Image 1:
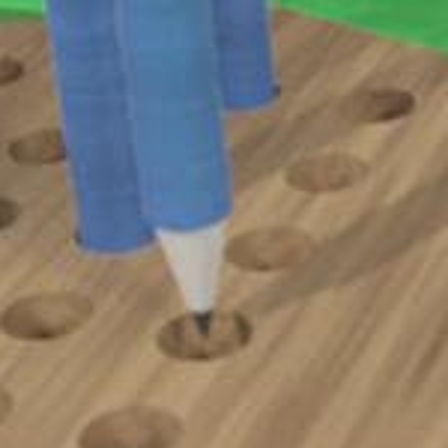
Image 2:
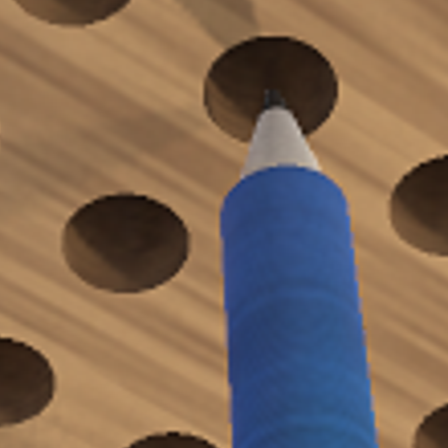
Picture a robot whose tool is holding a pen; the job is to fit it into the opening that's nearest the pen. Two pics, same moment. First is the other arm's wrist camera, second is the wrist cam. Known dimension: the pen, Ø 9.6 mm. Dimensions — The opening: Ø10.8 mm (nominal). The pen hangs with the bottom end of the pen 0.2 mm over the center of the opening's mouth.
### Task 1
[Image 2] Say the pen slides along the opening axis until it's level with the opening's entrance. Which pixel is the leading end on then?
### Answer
(273, 92)
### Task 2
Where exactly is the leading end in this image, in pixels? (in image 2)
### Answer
(273, 93)
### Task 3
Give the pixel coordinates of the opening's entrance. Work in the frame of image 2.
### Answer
(270, 92)
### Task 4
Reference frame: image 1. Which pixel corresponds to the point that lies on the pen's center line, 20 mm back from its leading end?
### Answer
(184, 173)
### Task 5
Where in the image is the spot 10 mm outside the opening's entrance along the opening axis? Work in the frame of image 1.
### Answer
(194, 255)
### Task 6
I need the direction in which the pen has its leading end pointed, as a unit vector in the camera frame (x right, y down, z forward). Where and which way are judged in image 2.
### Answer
[-0.04, -0.64, 0.77]
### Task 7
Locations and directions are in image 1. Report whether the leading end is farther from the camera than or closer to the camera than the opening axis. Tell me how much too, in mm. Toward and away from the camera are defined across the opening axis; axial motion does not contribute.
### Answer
0.2 mm closer
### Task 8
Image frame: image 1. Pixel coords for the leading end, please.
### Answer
(204, 334)
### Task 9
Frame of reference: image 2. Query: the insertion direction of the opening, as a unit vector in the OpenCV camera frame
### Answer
[-0.03, -0.64, 0.77]
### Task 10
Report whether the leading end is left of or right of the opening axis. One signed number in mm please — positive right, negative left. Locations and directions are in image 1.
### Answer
0.0
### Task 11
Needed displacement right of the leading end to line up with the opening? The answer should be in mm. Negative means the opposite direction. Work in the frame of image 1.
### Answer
0.0
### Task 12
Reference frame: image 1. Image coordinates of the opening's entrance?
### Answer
(204, 335)
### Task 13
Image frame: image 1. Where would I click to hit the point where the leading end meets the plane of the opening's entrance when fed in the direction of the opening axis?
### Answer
(205, 336)
